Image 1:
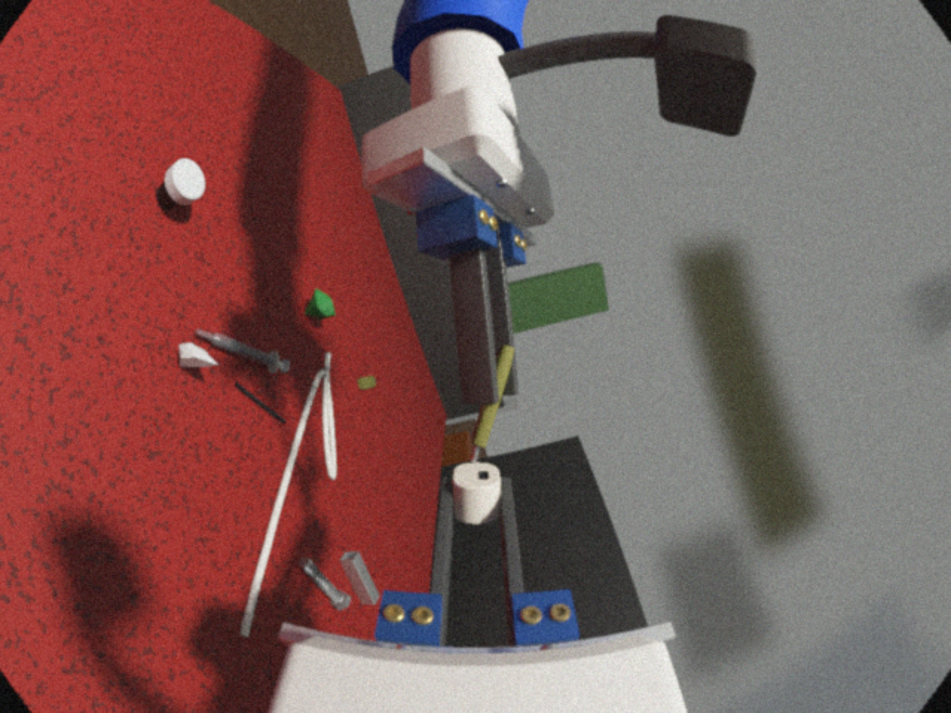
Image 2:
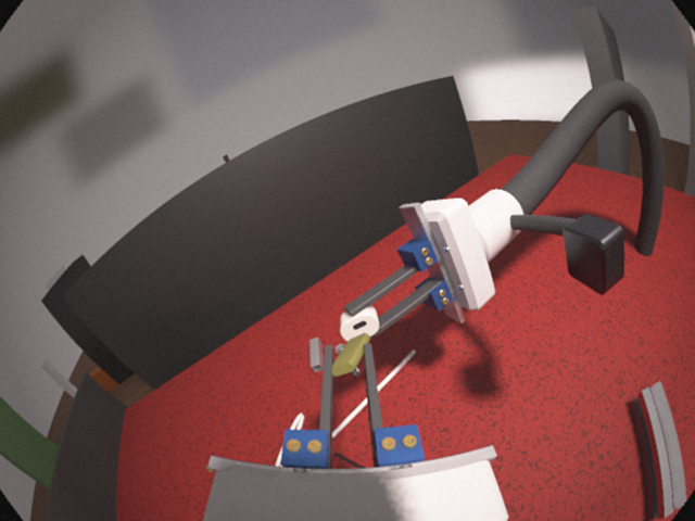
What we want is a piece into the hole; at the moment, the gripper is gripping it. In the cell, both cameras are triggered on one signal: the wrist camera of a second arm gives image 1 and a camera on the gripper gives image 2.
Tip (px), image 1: [472, 459]
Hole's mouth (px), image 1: [483, 475]
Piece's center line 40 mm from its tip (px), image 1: [501, 367]
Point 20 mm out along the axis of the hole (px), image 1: [483, 428]
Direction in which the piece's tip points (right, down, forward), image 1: [-0.29, 0.95, -0.10]
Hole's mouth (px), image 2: [359, 325]
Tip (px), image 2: [361, 335]
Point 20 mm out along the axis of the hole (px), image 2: [361, 342]
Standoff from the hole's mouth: 6.5 mm
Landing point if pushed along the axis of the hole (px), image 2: [361, 330]
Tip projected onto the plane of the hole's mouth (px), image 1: [472, 474]
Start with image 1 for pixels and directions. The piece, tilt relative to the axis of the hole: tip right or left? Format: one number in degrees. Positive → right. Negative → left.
-18
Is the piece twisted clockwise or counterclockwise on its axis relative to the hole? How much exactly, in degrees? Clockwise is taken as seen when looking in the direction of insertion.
0°
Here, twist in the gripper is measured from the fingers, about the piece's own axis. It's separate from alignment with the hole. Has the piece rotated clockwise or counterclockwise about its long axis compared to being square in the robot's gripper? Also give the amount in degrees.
Counterclockwise, 26°
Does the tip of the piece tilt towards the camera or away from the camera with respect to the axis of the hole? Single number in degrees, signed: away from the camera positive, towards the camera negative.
-9
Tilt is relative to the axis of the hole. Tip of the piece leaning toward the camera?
Yes
